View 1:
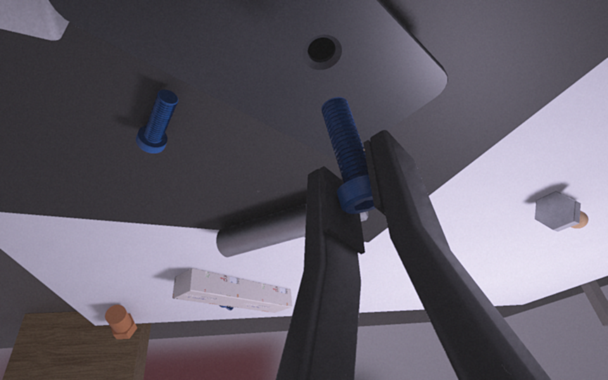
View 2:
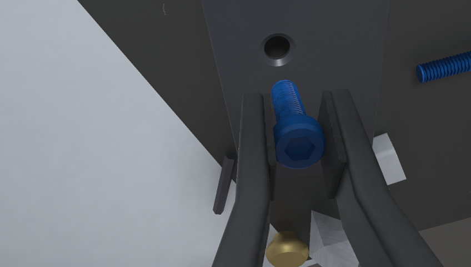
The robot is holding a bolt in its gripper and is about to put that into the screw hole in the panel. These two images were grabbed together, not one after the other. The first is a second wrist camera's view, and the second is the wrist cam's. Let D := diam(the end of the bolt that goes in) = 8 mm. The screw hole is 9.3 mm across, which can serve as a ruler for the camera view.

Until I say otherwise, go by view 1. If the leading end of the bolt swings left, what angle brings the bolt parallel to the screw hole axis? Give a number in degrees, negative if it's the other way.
-5

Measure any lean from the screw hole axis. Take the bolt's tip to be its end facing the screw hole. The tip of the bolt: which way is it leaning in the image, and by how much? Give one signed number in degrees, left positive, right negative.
5°

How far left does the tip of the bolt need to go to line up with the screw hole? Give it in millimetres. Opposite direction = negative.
0.3

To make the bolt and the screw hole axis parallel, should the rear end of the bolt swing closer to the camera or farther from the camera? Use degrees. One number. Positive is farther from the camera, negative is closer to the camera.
-10

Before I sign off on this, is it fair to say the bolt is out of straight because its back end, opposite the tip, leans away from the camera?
Yes
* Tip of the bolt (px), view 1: x=334, y=105
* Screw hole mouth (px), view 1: x=322, y=53
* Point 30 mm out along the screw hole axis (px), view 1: x=335, y=120
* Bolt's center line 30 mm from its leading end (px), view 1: x=365, y=201
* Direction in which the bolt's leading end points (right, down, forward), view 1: [-0.23, -0.89, 0.40]
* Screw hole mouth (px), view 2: x=277, y=50
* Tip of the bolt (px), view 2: x=284, y=91
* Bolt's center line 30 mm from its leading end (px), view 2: x=299, y=146
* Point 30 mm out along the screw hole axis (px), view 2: x=287, y=102
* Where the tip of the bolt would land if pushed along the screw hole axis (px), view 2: x=276, y=50
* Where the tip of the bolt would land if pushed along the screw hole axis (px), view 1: x=323, y=52
